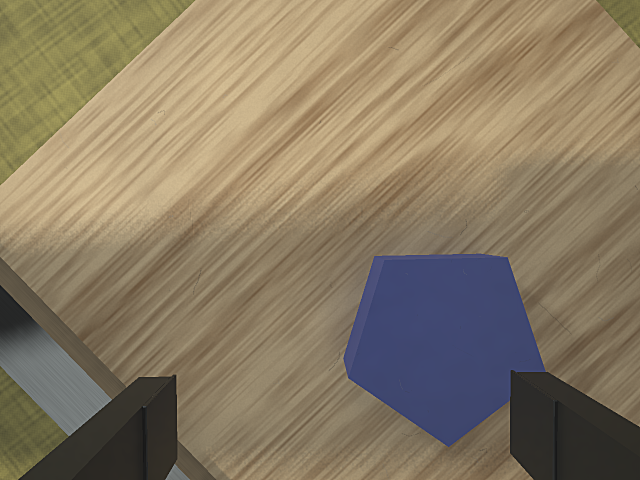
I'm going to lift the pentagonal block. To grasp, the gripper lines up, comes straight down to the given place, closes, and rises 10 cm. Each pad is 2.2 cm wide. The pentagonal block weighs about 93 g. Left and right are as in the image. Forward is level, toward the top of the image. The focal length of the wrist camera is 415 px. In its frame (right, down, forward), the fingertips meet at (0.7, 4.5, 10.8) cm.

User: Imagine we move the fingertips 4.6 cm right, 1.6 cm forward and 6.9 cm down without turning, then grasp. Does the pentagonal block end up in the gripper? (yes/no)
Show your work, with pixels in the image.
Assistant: Open fingertips: (338, 306) and (539, 304)
Their height above the table: 1.0 cm
Way in: clear.
The fingers overlap it by 1.6 cm from their tips.
Width at the pads: 6.8 cm
Once gripped, the pads press on it about 20° from head-on.
Weight: about 93 g
Center of mass: (437, 335), 1.2 cm horizontally from the middle of where it's gripped
The pads can hold that.
Answer: yes

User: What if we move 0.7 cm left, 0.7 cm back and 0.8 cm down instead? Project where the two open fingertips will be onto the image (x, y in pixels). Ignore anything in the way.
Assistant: (162, 430) and (473, 425)

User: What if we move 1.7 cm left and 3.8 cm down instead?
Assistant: (163, 368) and (411, 365)

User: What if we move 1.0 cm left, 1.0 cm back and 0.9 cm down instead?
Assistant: (152, 437) and (458, 432)

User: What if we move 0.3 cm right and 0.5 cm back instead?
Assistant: (190, 434) and (522, 428)
